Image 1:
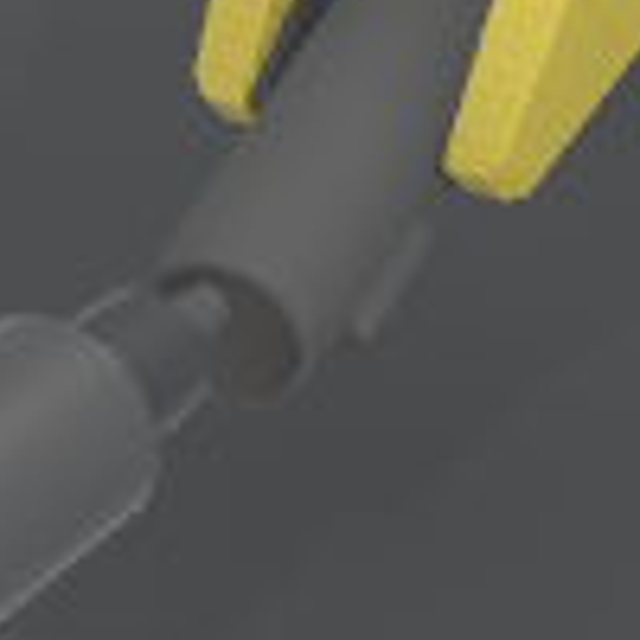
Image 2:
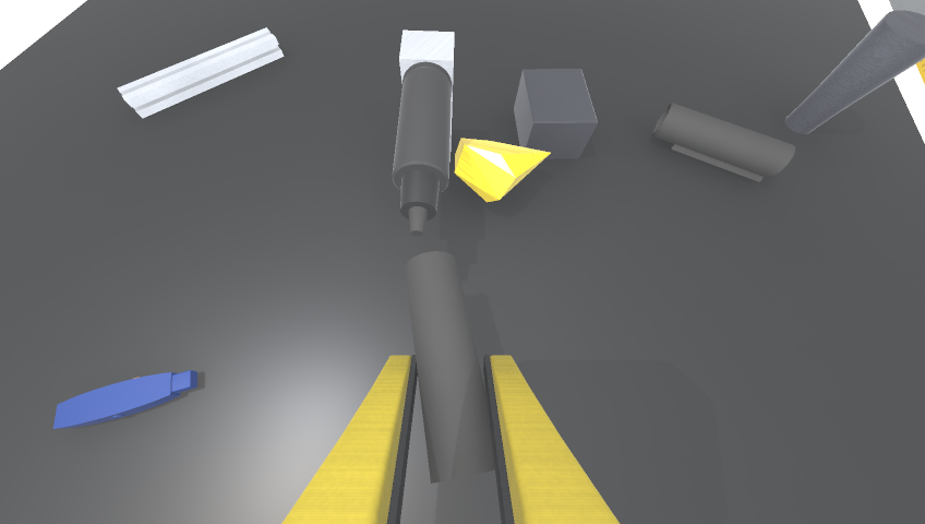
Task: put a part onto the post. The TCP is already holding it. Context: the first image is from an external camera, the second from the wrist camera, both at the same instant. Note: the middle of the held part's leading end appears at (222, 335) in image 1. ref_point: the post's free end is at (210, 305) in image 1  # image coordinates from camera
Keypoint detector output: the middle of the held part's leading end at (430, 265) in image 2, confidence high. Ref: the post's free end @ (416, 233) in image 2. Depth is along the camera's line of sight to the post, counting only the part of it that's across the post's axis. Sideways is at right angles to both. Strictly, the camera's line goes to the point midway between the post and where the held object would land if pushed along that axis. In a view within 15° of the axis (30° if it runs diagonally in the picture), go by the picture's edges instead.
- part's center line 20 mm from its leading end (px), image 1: (325, 179)
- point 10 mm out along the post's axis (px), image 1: (288, 244)
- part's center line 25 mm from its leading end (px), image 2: (445, 352)
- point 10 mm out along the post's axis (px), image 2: (414, 267)
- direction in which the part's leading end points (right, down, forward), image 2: [-0.18, -0.83, 0.53]
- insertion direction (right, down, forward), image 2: [0.02, -0.90, 0.43]
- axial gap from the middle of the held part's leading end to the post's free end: 6.2 mm
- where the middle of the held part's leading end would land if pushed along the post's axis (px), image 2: (431, 245)
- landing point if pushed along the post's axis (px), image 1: (174, 372)
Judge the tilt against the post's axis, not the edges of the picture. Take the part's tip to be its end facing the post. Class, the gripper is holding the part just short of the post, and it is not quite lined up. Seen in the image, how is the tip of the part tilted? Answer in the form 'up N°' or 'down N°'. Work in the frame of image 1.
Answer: down 13°
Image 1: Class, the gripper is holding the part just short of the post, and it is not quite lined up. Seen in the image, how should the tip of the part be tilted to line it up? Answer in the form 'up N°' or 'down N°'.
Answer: up 13°
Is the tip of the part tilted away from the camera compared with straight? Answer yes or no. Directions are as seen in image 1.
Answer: no
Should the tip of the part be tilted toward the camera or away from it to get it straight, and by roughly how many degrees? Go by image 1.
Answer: Away from the camera, 3°
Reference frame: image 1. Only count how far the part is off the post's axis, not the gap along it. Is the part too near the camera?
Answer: No
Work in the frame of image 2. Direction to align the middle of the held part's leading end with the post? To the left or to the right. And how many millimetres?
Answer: 4.4 mm left
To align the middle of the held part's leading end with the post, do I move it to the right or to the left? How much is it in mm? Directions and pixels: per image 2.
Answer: 4.4 mm left
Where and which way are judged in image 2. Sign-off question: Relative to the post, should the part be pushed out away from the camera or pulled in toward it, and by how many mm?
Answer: In toward the camera, 6.7 mm
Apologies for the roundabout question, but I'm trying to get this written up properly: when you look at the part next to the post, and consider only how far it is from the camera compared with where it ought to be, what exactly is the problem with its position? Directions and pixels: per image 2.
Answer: It's too far from the camera
